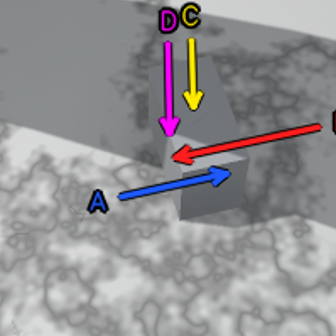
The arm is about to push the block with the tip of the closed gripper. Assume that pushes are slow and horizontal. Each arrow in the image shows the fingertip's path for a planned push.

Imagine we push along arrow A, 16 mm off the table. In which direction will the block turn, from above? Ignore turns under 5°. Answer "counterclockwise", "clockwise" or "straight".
counterclockwise
